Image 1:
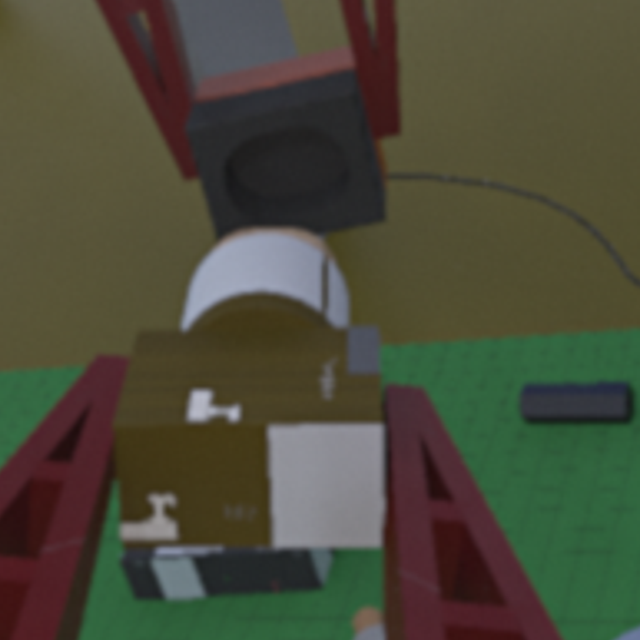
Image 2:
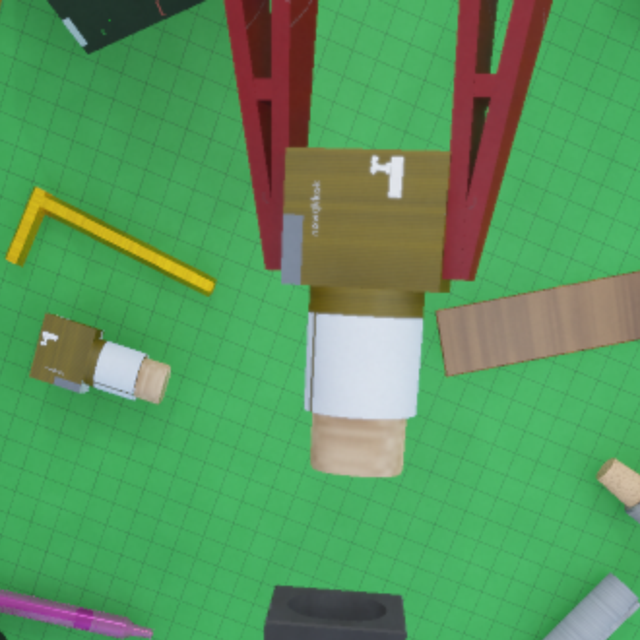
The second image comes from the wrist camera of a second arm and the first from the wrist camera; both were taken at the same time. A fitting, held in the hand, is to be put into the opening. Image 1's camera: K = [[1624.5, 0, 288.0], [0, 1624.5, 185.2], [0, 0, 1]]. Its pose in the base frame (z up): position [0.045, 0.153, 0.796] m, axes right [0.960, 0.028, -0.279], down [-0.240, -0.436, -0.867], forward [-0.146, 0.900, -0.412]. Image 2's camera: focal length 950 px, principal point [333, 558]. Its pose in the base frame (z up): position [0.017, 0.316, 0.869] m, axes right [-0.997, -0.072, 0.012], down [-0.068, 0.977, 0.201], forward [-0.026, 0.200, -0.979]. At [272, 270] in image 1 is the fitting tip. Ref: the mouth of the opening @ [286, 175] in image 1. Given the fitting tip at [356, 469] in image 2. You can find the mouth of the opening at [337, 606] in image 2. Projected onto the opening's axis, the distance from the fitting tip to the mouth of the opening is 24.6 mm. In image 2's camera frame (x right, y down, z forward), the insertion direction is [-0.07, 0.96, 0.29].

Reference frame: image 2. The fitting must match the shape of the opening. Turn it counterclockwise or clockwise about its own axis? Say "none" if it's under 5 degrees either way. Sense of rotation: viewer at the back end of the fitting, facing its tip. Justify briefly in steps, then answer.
Across its tip, its midline runs from [313, 465] to [399, 474]
Matched to the opening, that would run from [312, 467] to [399, 472]
So it's rolled about 12° clockwise
Answer: counterclockwise
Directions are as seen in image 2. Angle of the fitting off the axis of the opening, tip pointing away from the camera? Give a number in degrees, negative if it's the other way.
-1
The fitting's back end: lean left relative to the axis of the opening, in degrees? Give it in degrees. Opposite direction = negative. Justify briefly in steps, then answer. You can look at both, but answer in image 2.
Tip at [356, 469]
50 mm back along its center line: [374, 165]
If it were straight, that would be at [380, 165]
The difference has a component of 5.8 px left
At about 6.19 px/mm, that's 5.8 / 6.19 = 0.9 mm
Its back end leans asin(0.9 / 50) = 1° that way, so its tip points right
Answer: 1
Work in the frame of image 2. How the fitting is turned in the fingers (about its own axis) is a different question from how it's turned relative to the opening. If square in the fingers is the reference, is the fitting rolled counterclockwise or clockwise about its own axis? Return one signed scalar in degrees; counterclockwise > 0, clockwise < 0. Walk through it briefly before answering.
Across its tip, its midline runs from [313, 465] to [399, 474]
Square in the fingers, that would run from [315, 464] to [397, 474]
So it's rolled about 7° counterclockwise
Answer: 7
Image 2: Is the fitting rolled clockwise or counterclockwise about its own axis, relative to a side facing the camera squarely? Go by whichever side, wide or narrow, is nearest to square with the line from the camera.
clockwise
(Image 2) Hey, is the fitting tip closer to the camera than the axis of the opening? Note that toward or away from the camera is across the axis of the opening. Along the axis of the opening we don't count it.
no
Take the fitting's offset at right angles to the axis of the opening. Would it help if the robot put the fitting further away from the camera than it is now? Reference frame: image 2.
No
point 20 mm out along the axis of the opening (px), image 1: [278, 230]
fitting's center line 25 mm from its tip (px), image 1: [262, 361]
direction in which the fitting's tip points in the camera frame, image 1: [0.03, -0.36, 0.93]
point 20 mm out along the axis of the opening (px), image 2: [345, 498]
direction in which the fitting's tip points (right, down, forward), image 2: [-0.05, 0.96, 0.28]
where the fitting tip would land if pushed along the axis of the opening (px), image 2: [345, 601]
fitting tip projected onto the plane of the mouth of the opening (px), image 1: [282, 200]
